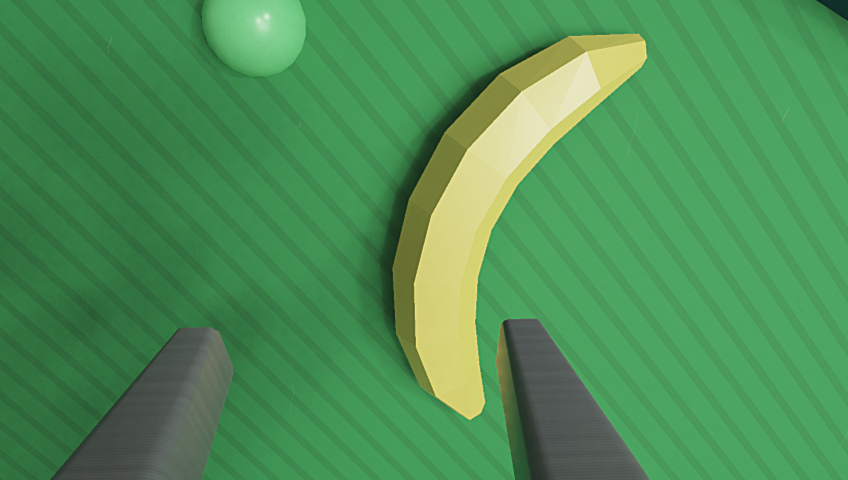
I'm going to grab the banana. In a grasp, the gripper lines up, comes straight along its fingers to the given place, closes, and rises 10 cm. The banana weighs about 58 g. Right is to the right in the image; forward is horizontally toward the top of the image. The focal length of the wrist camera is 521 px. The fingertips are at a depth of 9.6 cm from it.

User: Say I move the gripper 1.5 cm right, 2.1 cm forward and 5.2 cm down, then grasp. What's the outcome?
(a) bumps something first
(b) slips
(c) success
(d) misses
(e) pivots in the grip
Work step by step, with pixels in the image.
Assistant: Open fingertips: [339, 186] and [524, 182]
Their height above the table: 3.6 cm
Way in: clear.
Between the pads: nothing. They close 0.9 cm short of it.
Answer: d
